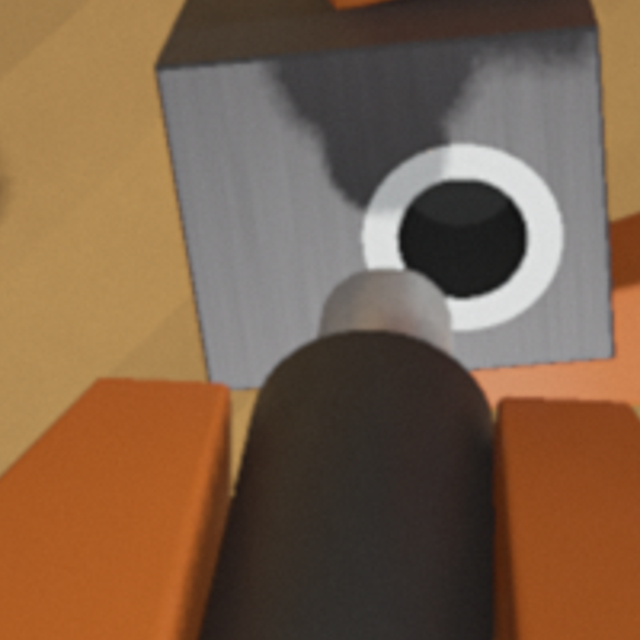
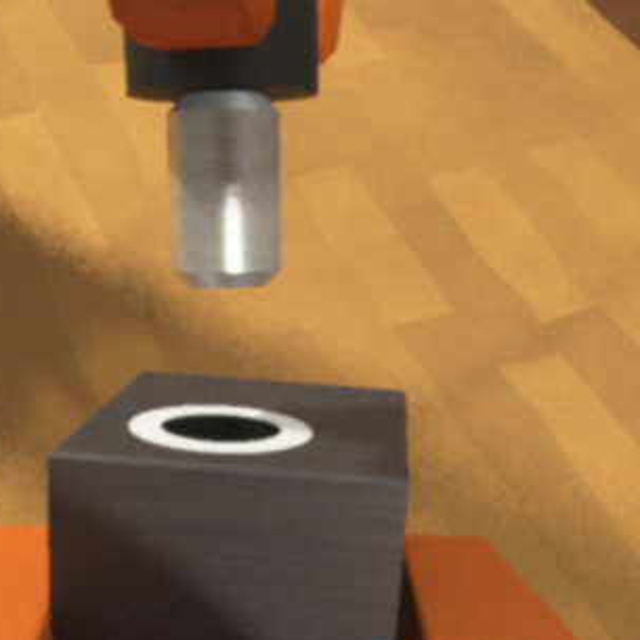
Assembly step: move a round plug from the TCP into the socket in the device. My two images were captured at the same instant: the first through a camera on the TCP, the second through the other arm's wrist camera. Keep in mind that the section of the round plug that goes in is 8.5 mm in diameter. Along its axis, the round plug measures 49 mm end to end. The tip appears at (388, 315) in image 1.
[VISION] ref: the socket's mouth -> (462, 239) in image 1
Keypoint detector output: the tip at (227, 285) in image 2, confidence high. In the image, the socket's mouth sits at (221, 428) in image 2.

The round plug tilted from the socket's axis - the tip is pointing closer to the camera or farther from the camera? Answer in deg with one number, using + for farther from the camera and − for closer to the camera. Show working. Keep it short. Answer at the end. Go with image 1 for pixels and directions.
Tip at (388, 315)
30 mm back along its center line: (351, 612)
If it were straight, that would be at (375, 574)
The difference has a component of 39.7 px farther from the camera
At about 16.74 px/mm, that's 39.7 / 16.74 = 2.4 mm
Its back end leans asin(2.4 / 30) = 5° that way, so its tip points closer to the camera
Final answer: -5
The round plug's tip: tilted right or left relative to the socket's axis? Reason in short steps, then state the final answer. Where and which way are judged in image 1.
Tip at (388, 315)
30 mm back along its center line: (351, 612)
If it were straight, that would be at (375, 574)
The difference has a component of 25.0 px left
At about 20.12 px/mm, that's 25.0 / 20.12 = 1.2 mm
Its back end leans asin(1.2 / 30) = 2° that way, so its tip points right
Final answer: Right
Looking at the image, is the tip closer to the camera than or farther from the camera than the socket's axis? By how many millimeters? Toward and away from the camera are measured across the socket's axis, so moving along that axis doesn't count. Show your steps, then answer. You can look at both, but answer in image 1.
Image 1: tip at (388, 315), socket at (462, 239)
Image 2: tip at (227, 285), socket at (221, 428)
Let g be the gap along the axis, d the offset away from image 1's camera, and s the offset to the right in image 1
s ≈ -5.0 mm
In image 1 it looks 4.7 mm out along the axis: 0.39 g + 0.92 d + 0.05 s = 4.7
In image 2 it looks 11.1 mm out along the axis: 0.97 g + 0.06 d - 0.24 s = 11.1
Solving: g = 10.1 mm, d = 1.1 mm
Final answer: 1.1 mm farther
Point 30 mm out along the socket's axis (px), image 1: (472, 453)
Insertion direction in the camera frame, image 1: [0.00, -0.46, 0.89]
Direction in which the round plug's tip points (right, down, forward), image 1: [0.04, -0.53, 0.85]
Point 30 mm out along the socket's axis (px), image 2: (238, 1)
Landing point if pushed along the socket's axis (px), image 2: (222, 412)
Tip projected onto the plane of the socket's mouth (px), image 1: (391, 254)
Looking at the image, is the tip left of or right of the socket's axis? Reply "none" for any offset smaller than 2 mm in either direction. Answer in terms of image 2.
none
